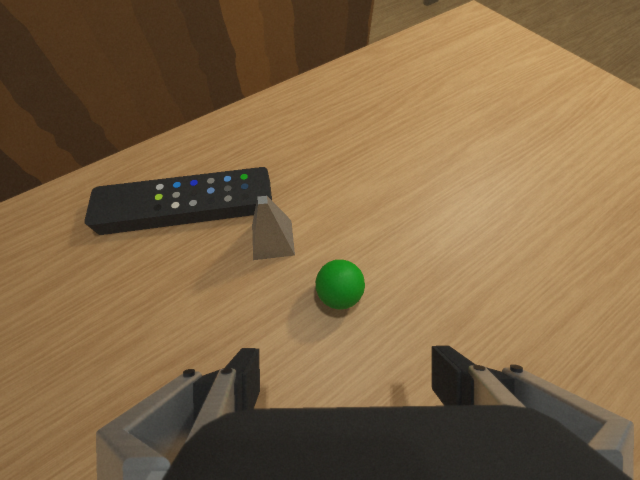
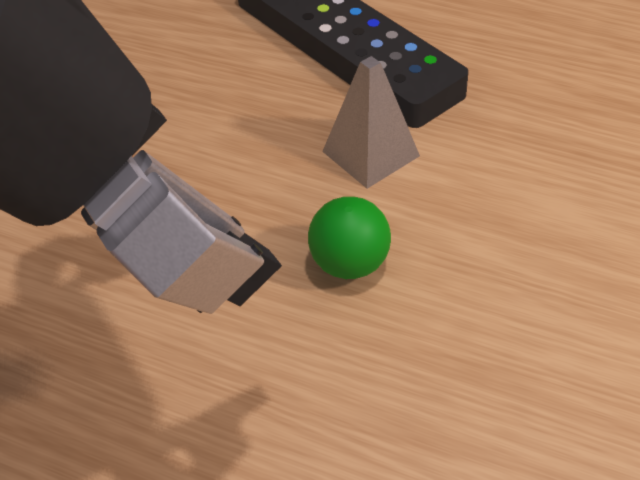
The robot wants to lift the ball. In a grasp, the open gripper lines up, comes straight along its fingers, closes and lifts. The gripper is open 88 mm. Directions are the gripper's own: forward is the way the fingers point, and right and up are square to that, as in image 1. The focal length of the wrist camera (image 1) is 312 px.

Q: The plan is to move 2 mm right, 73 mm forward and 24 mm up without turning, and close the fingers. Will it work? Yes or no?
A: No
